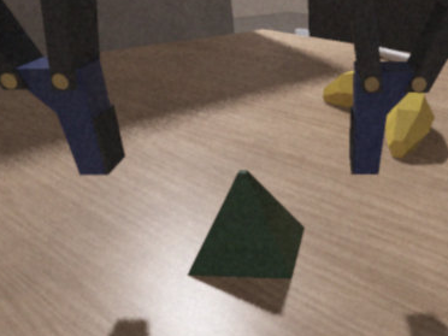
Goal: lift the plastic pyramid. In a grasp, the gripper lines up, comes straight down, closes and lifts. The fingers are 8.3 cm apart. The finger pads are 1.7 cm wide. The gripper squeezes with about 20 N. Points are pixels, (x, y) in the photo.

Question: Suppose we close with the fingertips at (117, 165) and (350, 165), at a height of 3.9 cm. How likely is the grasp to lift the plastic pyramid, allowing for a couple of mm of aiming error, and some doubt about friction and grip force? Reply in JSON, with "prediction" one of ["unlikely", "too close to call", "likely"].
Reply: {"prediction": "unlikely"}
